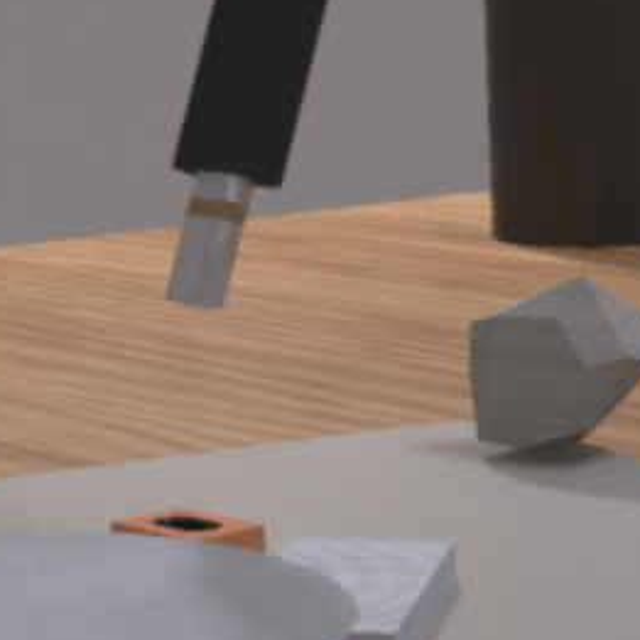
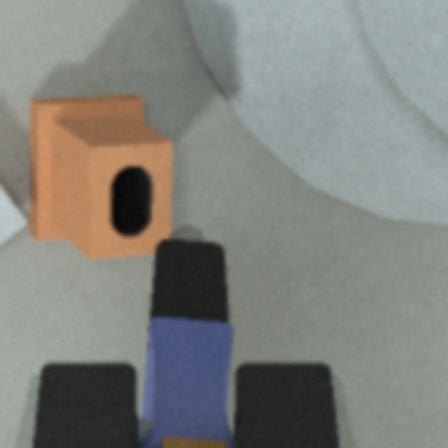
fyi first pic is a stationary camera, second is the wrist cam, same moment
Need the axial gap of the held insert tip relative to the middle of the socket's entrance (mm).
25.2 mm
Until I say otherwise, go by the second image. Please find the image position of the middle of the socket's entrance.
(131, 201)
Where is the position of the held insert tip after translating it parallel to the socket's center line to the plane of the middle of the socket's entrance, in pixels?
(113, 203)
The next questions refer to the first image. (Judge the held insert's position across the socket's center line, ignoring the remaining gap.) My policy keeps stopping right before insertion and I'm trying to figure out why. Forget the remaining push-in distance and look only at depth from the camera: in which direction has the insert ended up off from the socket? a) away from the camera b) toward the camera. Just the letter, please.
a
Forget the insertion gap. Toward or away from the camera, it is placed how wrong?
Too far away from the camera
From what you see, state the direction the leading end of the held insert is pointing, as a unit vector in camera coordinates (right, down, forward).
[-0.26, 0.96, -0.12]
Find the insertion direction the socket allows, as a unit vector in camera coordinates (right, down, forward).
[0.05, 1.00, 0.08]
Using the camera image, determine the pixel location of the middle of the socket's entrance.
(187, 523)
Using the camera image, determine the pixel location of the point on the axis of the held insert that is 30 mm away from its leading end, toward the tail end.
(256, 55)
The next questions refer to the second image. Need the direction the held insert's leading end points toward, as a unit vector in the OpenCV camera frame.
[0.01, -0.36, 0.93]
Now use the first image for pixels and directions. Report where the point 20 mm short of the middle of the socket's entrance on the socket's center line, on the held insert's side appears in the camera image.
(180, 351)
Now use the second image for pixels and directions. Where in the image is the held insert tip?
(186, 259)
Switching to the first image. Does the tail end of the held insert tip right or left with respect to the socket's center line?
right
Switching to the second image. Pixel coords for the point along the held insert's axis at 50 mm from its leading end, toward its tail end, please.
(185, 414)
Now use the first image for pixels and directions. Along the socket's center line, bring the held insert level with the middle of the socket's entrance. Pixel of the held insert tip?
(202, 520)
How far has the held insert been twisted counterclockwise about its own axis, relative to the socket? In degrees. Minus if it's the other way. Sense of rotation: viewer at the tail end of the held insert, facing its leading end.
-3
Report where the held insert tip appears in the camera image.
(193, 304)
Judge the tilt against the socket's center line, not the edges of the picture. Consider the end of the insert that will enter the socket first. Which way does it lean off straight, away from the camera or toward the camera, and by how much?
Toward the camera, 14°
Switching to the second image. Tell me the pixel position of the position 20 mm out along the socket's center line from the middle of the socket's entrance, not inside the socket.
(188, 244)
